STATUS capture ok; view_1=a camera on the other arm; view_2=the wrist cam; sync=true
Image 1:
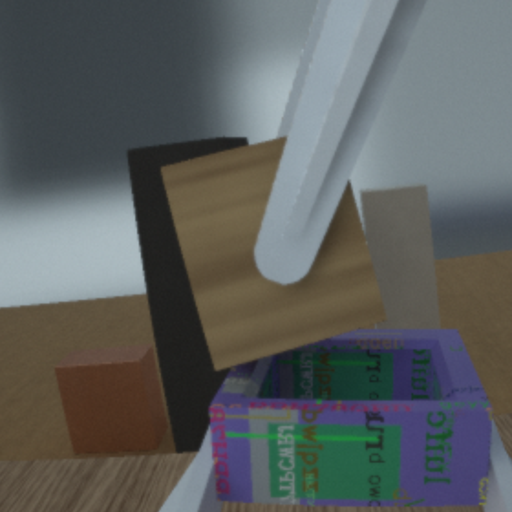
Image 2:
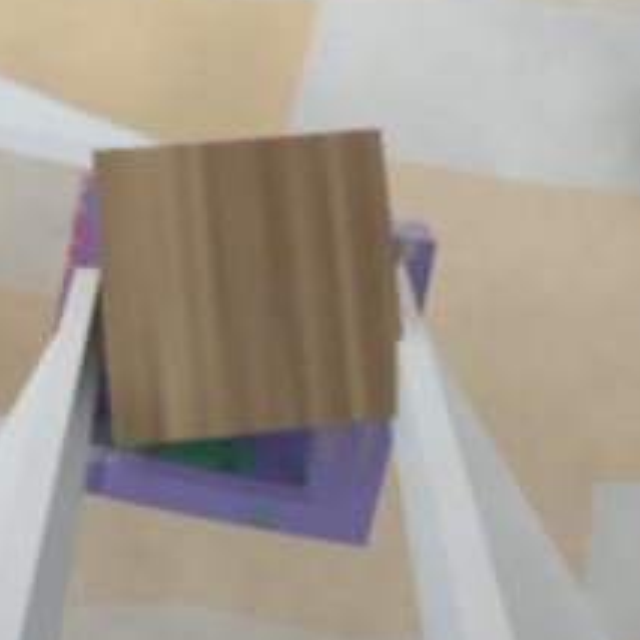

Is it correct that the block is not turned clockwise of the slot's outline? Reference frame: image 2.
Yes
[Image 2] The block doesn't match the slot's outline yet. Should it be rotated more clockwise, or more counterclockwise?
It should be rotated more clockwise.
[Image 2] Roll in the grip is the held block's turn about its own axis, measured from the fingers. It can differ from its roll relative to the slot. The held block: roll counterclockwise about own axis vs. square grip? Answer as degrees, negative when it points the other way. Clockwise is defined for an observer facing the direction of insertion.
4.5
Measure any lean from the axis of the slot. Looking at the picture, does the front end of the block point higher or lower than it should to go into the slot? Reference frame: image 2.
lower
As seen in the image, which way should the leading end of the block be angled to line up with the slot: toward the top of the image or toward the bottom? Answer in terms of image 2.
top
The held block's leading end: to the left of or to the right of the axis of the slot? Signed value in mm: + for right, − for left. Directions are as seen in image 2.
1.8
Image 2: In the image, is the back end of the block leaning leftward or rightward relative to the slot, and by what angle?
Rightward, 8.1°
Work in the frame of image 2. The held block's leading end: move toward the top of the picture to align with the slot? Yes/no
No
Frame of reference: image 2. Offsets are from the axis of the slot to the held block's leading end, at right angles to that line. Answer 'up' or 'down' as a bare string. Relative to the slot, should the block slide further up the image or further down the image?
down
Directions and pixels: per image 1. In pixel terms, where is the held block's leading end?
(290, 335)
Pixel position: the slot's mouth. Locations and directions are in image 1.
(351, 365)
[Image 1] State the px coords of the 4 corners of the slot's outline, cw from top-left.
(276, 340), (430, 341), (446, 396), (252, 394)
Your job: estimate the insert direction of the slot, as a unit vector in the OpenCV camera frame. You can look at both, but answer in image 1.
[0.00, 0.99, 0.10]
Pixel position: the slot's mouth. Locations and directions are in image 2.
(214, 365)
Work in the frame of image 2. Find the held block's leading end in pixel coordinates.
(223, 294)
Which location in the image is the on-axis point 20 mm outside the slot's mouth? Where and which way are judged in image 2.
(204, 403)
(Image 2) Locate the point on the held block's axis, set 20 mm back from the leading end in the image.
(235, 290)
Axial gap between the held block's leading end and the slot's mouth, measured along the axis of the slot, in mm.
6.8 mm
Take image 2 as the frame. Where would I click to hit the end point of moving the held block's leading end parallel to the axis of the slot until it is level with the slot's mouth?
(226, 284)
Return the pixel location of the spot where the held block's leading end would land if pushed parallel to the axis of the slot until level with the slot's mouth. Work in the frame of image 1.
(290, 365)
